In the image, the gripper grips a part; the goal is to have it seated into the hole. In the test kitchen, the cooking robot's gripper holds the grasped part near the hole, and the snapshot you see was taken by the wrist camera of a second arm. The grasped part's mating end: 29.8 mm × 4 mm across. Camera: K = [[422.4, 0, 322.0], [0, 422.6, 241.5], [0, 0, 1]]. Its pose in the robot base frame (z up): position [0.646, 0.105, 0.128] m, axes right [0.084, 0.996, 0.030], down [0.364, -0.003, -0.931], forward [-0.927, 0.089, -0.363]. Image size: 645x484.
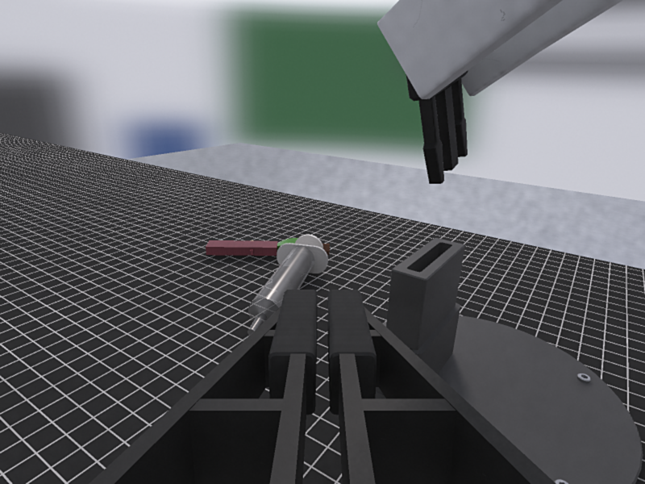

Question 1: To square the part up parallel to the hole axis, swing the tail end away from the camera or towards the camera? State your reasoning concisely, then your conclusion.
If it were straight, the part would be seen about 80° from end-on
It's seen about 71° from end-on
Its tail end leans 80 - 71 = 9° towards the camera, so its lower end points away from the camera
Answer: Away
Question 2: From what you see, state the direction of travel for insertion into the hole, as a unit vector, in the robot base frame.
[0.00, 0.00, -1.00]
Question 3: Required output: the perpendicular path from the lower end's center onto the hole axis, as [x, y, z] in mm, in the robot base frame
[-1.3, -1.7, 0.0]
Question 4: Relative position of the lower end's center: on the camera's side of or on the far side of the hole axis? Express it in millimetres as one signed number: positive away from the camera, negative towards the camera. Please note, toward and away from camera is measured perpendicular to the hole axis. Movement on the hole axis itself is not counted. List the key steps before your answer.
Lower end at (449, 168), hole at (431, 255)
Gap along the axis ≈ 31.0 mm
Pushed straight in, it lands at (437, 257)
Its miss has a component of 0.6 px towards the camera
Scale that way ≈ 1.08 px/mm
Offset = 0.6 / 1.08 = 0.6 mm
Answer: -0.6
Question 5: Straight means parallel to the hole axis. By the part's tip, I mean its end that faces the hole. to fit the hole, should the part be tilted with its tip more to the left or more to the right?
left
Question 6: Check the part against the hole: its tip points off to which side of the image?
Right
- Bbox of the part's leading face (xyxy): [428, 153, 468, 184]
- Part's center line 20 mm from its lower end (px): (442, 104)
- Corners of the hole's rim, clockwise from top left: (405, 268), (440, 241), (453, 244), (420, 272)
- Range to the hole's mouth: 15.2 cm
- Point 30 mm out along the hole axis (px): (442, 170)
